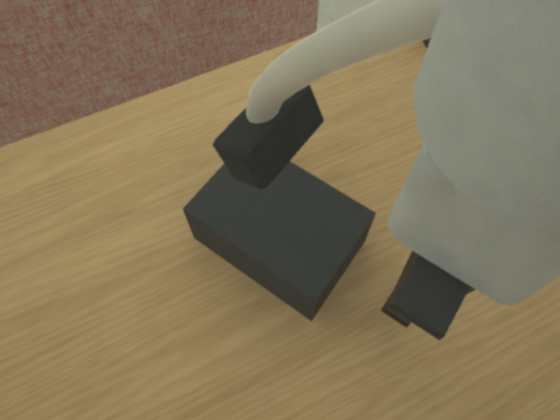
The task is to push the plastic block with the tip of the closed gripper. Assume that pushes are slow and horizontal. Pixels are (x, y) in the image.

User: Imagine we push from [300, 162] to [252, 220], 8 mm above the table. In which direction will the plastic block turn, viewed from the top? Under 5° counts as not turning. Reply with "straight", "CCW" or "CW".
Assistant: CCW
